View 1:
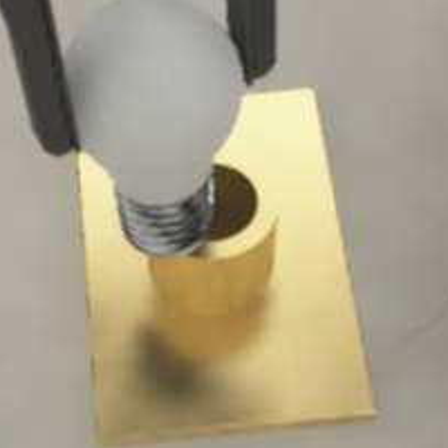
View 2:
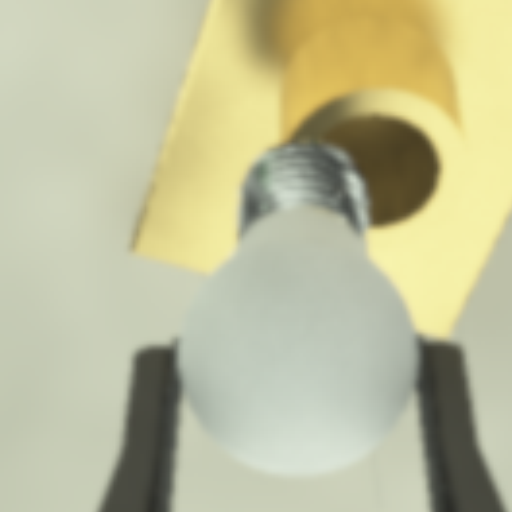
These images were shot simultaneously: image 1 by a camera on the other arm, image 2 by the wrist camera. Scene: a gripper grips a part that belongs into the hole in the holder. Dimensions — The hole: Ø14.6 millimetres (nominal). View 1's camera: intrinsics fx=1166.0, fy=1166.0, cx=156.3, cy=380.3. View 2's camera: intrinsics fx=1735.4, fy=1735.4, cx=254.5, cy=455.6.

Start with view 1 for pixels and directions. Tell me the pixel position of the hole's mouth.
[210, 201]
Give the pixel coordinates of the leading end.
[166, 221]
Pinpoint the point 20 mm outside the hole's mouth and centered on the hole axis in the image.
[208, 113]
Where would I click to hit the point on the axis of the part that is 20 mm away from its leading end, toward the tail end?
[156, 134]
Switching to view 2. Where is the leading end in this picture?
[303, 192]
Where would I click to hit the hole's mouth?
[374, 172]
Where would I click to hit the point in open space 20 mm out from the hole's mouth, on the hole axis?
[382, 280]
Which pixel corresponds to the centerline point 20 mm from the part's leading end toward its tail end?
[299, 301]
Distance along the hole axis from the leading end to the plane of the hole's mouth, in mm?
1.6 mm
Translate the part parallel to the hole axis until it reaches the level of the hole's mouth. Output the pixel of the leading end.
[302, 184]
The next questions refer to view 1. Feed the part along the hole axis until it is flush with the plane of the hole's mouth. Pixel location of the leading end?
[167, 227]
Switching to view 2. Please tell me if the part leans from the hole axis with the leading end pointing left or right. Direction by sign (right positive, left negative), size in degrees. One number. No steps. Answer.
2
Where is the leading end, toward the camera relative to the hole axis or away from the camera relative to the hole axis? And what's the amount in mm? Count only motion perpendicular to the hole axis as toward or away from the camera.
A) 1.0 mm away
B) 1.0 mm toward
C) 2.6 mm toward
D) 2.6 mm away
A
